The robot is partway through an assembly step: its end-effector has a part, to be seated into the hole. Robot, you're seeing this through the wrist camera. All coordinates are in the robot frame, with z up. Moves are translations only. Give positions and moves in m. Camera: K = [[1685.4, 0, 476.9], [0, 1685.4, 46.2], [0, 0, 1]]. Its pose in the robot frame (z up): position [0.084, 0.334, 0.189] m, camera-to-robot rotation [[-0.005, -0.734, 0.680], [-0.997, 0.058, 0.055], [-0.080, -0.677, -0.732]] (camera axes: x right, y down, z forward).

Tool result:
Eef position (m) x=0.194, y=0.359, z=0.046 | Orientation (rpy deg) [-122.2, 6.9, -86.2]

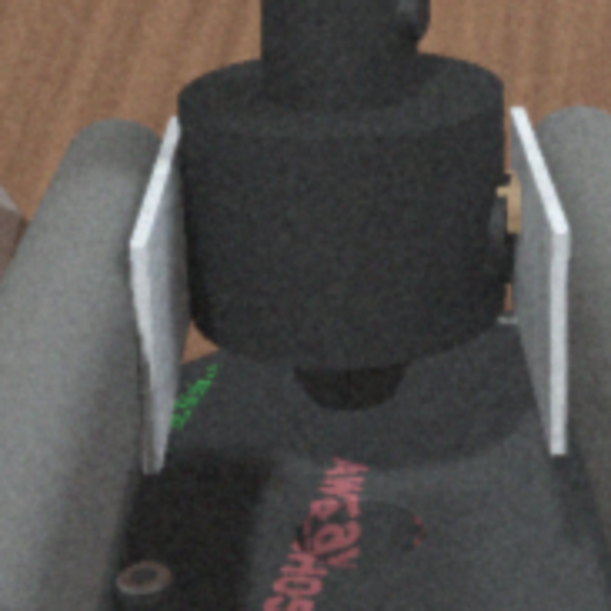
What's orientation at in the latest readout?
[-122.2, 6.9, -86.2]
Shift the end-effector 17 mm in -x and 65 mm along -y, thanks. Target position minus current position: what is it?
x=-0.017, y=-0.065, z=0.000
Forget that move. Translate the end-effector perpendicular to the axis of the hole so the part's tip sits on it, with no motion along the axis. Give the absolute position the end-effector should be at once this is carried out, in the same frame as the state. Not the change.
x=0.190, y=0.358, z=0.049
